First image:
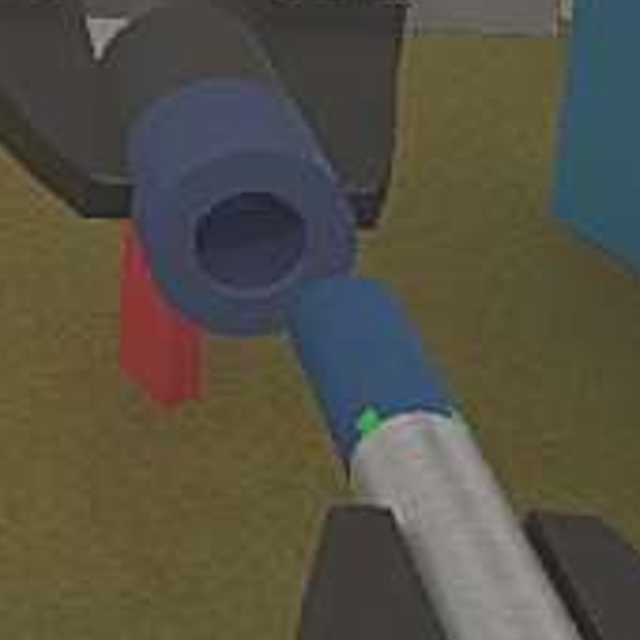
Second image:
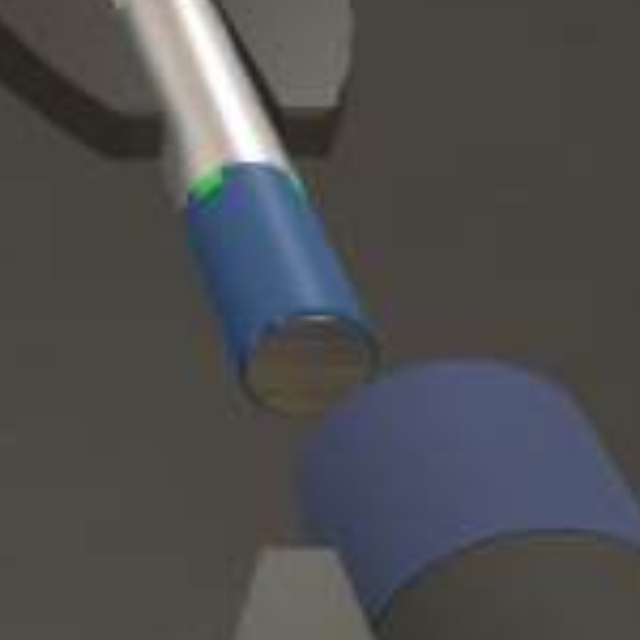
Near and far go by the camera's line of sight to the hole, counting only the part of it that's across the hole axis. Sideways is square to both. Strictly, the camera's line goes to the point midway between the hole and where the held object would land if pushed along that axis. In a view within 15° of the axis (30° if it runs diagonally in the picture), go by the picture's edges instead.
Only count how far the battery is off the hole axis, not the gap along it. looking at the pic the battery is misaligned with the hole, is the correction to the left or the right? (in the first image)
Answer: to the left

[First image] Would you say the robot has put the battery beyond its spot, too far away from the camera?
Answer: Yes

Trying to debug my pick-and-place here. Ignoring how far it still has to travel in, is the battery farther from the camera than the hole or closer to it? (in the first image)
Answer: Farther
